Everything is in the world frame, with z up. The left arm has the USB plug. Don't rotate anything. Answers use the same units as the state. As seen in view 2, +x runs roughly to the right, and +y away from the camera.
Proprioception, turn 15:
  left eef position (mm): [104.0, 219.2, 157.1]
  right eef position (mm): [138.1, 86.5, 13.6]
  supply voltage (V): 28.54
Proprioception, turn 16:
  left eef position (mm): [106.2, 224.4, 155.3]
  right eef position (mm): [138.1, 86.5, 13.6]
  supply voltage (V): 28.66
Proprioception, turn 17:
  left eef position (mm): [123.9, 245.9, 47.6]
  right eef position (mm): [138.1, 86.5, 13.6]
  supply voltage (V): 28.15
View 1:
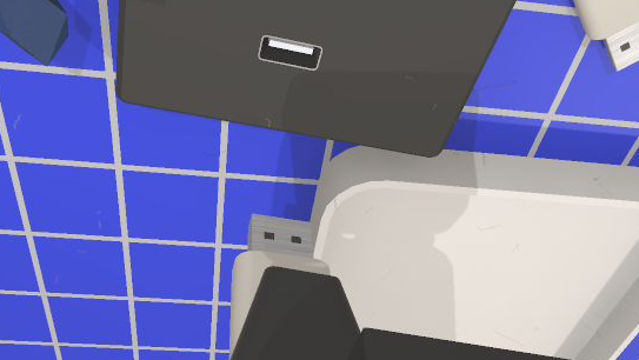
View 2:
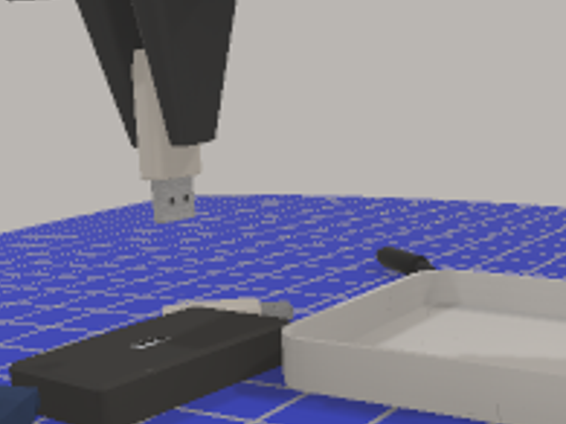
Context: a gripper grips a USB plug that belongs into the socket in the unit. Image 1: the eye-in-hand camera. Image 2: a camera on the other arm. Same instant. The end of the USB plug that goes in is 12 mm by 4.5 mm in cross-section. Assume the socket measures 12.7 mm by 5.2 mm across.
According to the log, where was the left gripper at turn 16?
[106.2, 224.4, 155.3]
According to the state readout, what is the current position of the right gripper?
[138.1, 86.5, 13.6]
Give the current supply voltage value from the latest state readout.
28.15 V
